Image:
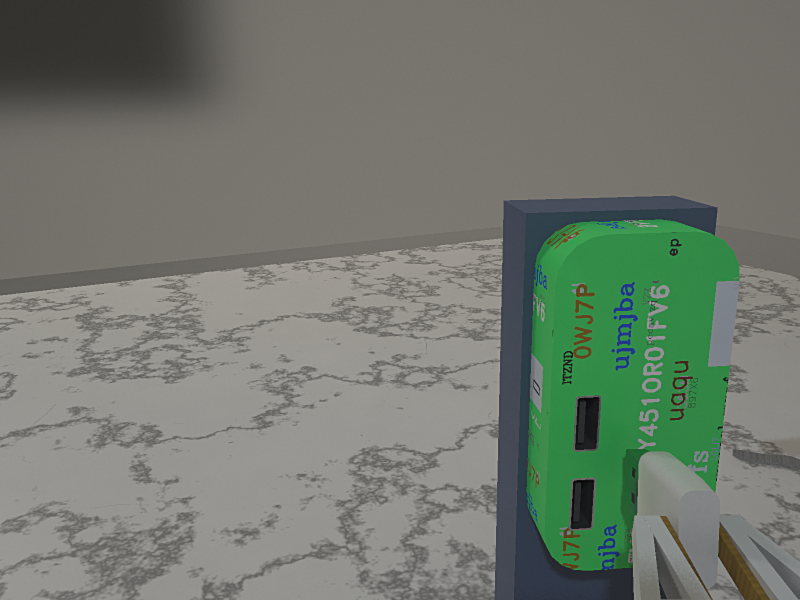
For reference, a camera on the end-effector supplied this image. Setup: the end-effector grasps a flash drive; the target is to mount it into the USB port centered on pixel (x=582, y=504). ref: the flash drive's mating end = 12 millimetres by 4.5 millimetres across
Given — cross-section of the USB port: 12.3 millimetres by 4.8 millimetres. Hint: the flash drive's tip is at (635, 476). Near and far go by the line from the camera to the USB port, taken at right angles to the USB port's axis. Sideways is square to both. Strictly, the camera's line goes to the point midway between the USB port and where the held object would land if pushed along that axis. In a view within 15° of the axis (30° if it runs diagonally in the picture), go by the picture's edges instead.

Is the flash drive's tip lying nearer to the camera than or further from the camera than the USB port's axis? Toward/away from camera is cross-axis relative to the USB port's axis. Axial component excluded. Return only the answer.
nearer

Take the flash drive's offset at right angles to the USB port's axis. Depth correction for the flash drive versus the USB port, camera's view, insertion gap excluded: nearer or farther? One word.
farther

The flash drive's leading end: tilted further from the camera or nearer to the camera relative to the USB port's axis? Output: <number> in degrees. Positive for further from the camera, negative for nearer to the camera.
12

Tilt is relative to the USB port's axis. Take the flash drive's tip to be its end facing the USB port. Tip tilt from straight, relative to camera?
12° away from the camera.

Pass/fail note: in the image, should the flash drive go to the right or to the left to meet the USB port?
To the left

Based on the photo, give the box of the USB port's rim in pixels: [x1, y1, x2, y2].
[570, 479, 594, 529]

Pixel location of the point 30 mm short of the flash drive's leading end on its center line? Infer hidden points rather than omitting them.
(692, 534)

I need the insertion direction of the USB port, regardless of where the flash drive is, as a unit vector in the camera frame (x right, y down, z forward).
[-0.09, -0.26, 0.96]

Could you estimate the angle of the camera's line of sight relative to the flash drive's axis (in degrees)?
26°

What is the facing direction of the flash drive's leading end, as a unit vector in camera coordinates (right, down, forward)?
[0.00, -0.09, 1.00]

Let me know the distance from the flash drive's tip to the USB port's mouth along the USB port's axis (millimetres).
6.0 mm

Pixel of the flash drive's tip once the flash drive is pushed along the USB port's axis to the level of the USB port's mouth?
(624, 462)

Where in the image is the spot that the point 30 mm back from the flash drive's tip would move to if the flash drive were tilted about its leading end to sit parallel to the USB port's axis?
(705, 563)
